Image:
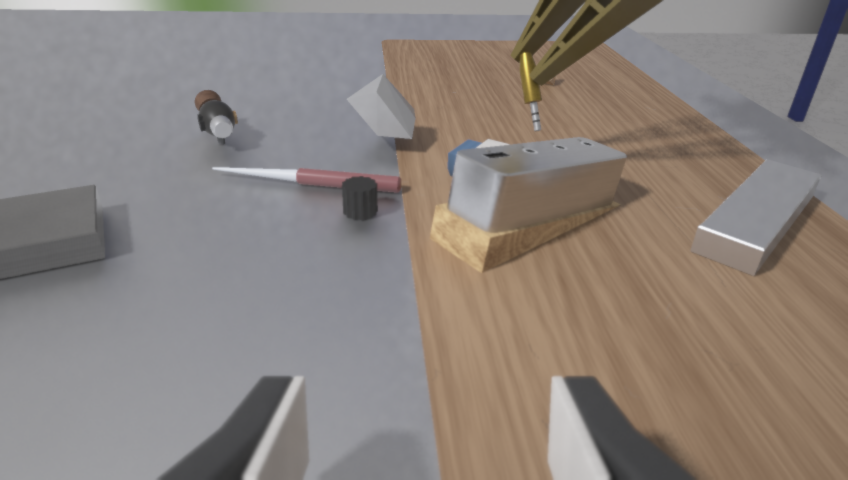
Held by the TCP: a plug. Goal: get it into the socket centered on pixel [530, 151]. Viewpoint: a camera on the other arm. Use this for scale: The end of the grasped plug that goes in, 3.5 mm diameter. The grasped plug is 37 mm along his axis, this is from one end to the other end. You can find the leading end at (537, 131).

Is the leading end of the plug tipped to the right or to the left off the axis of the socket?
right

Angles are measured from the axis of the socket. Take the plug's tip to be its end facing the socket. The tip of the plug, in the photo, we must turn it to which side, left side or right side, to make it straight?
left

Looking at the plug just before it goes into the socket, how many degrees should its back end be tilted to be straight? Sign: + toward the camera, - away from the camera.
+20°

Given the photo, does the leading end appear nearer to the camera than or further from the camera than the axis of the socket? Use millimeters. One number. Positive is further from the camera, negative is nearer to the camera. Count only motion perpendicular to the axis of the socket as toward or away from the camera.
35

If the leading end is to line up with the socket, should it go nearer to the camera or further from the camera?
nearer

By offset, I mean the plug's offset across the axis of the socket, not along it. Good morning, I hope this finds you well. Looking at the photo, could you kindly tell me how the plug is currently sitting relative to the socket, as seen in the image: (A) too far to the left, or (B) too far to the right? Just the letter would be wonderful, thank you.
B

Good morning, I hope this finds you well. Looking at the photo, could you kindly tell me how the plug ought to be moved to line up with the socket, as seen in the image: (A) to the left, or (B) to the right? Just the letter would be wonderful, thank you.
A

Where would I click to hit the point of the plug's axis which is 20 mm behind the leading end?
(531, 89)

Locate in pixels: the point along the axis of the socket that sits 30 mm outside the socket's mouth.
(547, 80)

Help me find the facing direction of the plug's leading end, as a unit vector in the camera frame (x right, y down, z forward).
[0.17, 0.98, 0.05]

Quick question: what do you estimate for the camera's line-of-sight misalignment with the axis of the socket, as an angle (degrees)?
75

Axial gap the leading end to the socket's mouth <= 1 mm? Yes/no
yes

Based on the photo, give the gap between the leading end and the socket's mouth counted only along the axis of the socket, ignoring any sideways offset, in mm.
1

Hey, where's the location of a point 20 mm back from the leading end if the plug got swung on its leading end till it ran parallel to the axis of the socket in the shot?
(548, 89)

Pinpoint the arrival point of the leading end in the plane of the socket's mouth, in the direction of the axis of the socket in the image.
(537, 132)
